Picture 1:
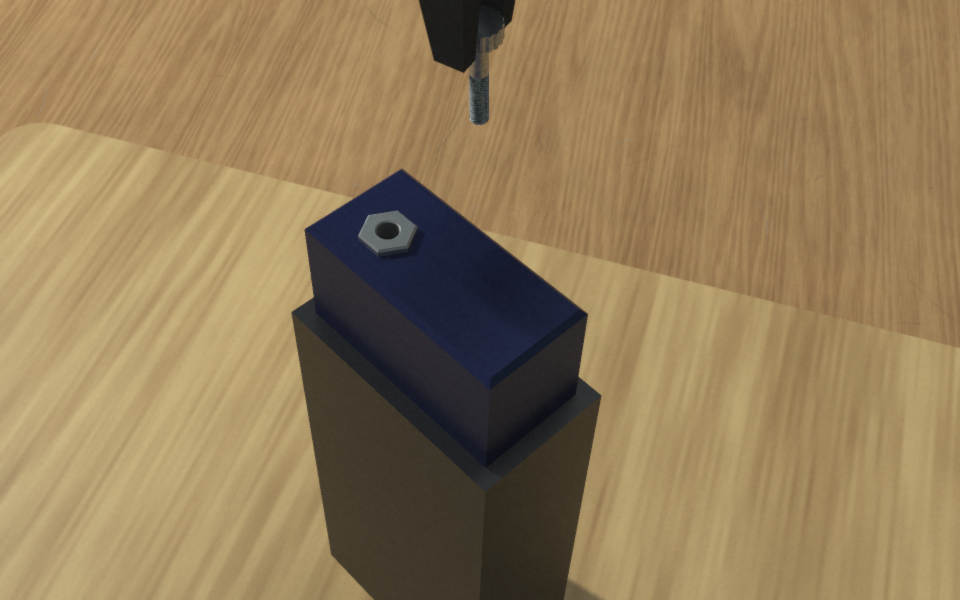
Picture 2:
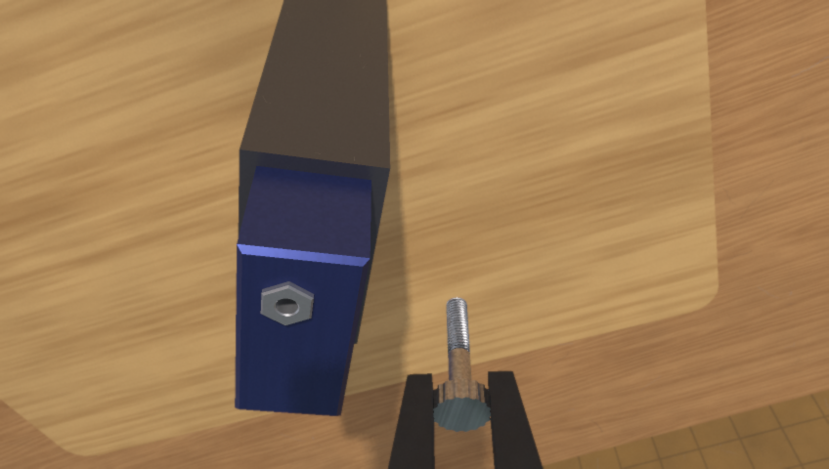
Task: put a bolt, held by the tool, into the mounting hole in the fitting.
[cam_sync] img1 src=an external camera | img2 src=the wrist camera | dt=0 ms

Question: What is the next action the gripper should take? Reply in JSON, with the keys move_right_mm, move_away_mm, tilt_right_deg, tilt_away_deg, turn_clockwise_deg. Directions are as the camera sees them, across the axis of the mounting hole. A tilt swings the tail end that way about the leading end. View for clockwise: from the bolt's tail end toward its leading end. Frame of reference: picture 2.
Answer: {"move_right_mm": -32.3, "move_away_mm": 4.4, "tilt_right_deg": 3, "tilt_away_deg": 0, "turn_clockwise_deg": 0}
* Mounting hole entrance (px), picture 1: [387, 229]
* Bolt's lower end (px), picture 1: [479, 118]
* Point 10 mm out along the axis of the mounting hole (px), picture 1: [385, 191]
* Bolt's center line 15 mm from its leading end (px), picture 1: [478, 61]
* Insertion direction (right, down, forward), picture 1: [-0.02, 0.64, 0.77]
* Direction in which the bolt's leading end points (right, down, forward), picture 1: [0.01, 0.60, 0.80]
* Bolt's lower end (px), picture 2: [456, 304]
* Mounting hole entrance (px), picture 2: [286, 307]
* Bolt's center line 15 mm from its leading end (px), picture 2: [459, 367]
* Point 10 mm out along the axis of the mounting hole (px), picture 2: [280, 347]
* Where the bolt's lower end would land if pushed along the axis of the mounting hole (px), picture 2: [455, 292]
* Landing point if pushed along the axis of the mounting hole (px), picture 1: [479, 130]
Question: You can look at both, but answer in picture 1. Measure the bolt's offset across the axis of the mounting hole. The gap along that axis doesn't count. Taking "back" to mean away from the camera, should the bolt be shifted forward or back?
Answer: forward
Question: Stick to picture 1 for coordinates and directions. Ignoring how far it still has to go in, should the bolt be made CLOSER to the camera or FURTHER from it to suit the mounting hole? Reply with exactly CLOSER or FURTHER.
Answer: CLOSER
